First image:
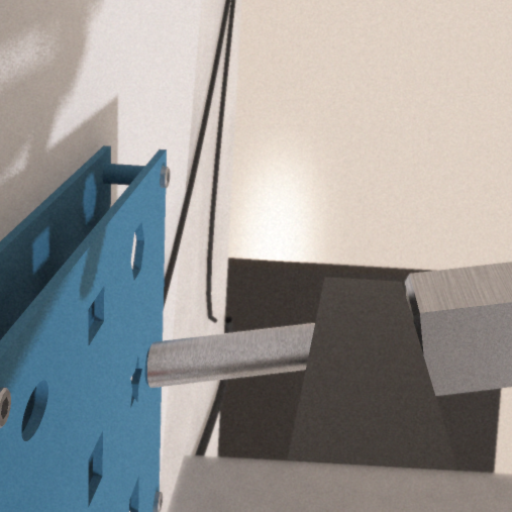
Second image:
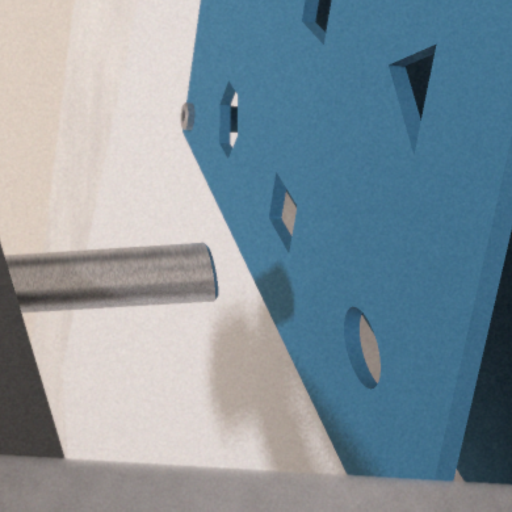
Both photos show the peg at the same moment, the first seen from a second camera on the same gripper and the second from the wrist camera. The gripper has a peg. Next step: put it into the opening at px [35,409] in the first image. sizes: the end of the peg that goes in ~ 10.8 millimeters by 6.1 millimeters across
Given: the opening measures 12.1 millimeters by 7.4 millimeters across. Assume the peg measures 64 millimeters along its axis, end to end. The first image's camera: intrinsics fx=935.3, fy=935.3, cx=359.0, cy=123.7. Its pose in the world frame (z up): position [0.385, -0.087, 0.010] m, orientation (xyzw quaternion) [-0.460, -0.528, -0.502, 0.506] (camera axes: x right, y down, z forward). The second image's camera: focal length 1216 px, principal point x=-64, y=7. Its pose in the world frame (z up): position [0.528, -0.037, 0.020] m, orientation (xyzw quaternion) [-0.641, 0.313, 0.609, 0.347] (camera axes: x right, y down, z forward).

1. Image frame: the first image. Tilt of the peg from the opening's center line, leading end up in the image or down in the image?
Down

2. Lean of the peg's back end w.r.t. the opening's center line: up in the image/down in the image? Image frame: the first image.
Up

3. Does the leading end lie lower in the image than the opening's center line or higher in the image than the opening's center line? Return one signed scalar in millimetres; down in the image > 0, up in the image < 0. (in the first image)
-7.9

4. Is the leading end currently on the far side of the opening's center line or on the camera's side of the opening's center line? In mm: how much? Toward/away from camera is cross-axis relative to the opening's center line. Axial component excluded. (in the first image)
13.7 mm to the far side

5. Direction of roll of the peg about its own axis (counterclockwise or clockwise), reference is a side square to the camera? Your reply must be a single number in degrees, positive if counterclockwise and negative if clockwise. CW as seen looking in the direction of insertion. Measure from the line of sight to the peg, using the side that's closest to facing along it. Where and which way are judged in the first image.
28.2

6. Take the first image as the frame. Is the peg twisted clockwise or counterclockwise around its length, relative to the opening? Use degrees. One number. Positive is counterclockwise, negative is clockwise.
2.3

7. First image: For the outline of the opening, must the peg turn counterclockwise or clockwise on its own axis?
Clockwise

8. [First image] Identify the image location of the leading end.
x=150, y=364

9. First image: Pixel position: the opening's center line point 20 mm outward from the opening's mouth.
x=168, y=417

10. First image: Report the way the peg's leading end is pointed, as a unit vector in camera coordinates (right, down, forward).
[-0.99, 0.11, -0.03]

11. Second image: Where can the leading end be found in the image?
x=212, y=271

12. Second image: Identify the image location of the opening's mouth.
x=361, y=346

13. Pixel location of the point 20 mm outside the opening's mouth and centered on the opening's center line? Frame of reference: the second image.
x=187, y=336

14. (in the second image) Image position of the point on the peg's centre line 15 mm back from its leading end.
x=93, y=278

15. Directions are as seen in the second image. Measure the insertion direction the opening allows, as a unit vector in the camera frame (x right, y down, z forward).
[1.00, 0.06, 0.02]

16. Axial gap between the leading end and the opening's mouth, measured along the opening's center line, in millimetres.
13.8 mm

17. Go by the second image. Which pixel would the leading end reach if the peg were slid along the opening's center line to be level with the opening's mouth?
x=320, y=277

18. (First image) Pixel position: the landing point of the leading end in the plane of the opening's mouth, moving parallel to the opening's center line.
x=67, y=359

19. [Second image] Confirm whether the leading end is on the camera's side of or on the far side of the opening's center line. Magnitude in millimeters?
13.7 mm to the far side
